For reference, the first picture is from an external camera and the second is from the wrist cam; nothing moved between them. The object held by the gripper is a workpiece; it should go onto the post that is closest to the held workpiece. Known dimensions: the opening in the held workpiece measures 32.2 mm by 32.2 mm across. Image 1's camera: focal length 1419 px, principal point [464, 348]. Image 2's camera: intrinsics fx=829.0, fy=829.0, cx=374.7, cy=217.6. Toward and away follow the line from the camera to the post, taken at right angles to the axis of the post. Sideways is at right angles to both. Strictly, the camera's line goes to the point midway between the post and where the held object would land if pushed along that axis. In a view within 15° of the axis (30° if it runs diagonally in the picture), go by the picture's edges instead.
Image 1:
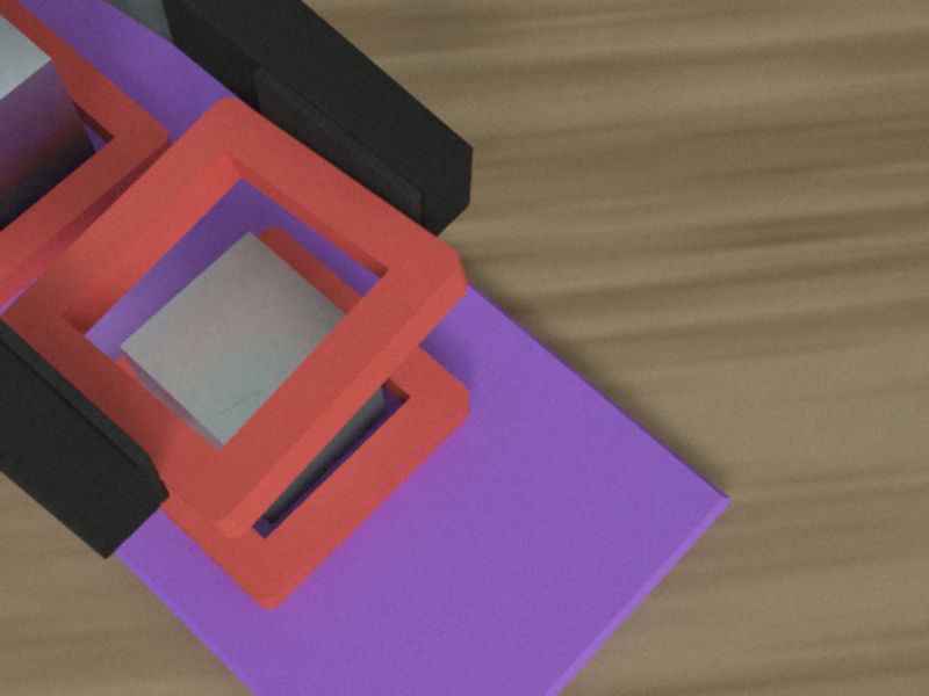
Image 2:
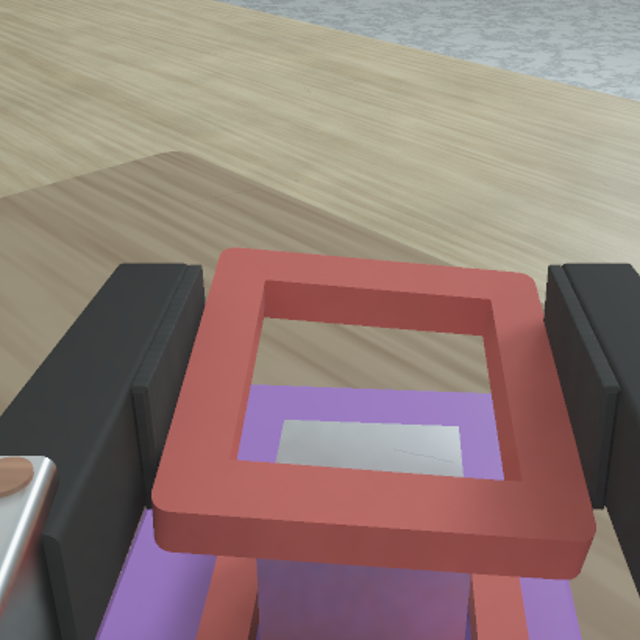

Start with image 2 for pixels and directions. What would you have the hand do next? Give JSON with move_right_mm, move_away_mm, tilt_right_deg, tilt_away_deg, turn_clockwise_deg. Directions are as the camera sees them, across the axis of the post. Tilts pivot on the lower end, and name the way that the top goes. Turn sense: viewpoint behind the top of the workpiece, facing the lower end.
{"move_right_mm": -0.4, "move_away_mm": -1.7, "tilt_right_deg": -5, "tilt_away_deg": 8, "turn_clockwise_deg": 2}
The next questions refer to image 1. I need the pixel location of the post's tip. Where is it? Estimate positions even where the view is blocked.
[245, 341]
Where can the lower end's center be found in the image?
[238, 316]
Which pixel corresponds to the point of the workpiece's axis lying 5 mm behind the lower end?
[226, 299]
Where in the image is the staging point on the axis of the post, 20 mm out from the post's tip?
[220, 278]
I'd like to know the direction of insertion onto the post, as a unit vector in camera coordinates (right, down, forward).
[0.02, 0.41, 0.91]
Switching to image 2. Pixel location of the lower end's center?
[372, 407]
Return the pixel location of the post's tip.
[367, 484]
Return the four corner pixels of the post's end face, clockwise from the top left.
[284, 419], [458, 426], [471, 565], [256, 556]
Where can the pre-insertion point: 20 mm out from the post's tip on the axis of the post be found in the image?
[371, 359]
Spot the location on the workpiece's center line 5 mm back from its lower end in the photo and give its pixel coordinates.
[376, 379]
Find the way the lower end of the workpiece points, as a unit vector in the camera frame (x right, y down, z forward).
[-0.10, 0.84, 0.54]
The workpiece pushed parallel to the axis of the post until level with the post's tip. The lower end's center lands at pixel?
[370, 475]
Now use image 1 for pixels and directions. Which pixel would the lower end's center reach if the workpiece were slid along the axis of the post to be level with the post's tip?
[251, 350]
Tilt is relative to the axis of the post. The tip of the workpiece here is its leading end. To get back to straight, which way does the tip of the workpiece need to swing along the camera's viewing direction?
Away from the camera
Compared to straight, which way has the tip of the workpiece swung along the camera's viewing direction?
Toward the camera
